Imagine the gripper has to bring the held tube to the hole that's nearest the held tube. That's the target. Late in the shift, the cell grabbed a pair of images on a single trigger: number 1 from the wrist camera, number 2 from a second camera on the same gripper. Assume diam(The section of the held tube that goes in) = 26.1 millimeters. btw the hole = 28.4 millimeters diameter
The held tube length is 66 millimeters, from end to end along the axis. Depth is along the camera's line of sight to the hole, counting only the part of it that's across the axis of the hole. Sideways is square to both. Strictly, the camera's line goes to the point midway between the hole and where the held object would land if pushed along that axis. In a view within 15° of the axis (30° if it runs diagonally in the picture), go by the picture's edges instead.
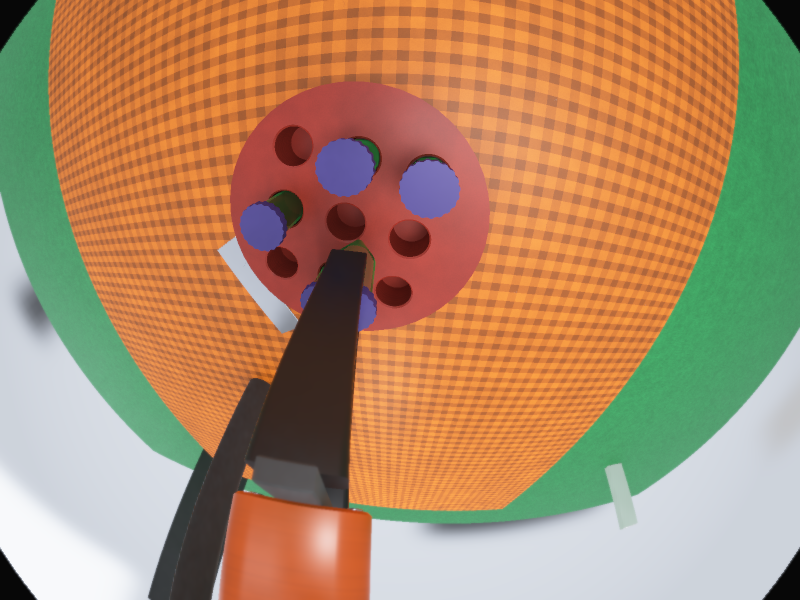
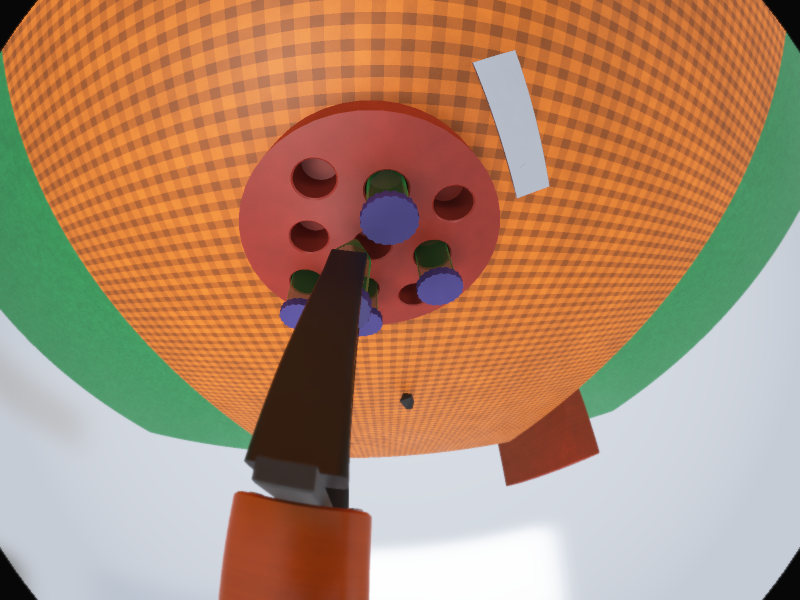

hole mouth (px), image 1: [345, 223]
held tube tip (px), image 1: [358, 243]
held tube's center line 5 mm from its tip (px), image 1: [358, 247]
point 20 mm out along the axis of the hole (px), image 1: [337, 233]
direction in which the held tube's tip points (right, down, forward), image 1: [0.00, -0.67, 0.74]
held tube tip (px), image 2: [355, 243]
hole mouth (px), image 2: [372, 246]
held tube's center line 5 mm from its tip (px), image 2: [354, 246]
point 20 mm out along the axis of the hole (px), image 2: [372, 264]
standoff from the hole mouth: 9.9 mm
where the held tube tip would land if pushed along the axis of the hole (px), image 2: [355, 234]
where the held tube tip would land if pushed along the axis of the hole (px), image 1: [361, 237]
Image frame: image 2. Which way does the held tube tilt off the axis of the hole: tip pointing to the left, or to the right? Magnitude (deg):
right, 5°
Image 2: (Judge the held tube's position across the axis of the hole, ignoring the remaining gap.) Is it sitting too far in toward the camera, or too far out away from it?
Too far in toward the camera
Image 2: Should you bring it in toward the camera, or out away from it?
Out away from it
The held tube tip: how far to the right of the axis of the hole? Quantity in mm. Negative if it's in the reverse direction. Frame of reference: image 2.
-12.3
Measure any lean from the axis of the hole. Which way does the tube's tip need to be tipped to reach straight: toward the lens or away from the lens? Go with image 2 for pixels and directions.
Toward the lens, by 7°.
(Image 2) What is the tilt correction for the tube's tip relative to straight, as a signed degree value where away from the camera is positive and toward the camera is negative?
-7°
